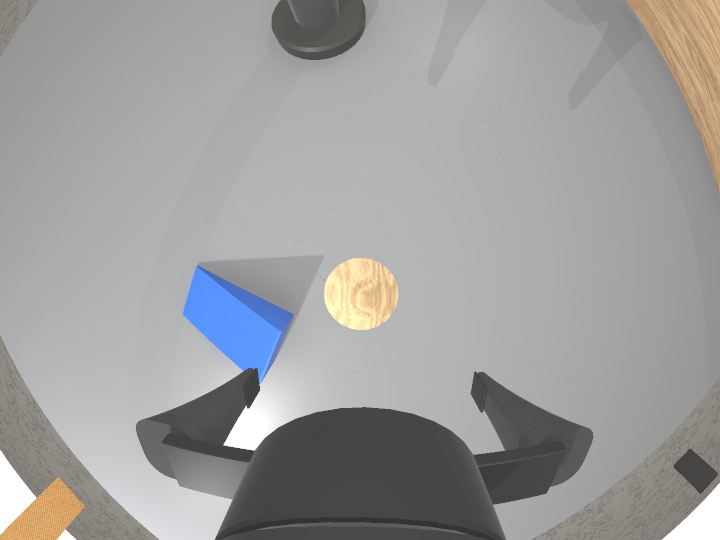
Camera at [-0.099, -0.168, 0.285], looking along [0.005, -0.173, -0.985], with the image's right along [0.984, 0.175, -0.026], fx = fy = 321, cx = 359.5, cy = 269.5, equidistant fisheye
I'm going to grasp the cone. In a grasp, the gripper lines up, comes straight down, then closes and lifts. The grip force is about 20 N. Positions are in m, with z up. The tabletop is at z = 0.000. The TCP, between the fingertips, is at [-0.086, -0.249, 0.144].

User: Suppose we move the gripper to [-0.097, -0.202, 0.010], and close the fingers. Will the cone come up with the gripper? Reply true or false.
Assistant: false

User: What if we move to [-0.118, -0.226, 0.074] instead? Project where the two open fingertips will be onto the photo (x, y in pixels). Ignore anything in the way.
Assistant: [250, 293] and [407, 296]

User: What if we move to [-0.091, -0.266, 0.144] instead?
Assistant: [248, 402] and [453, 408]
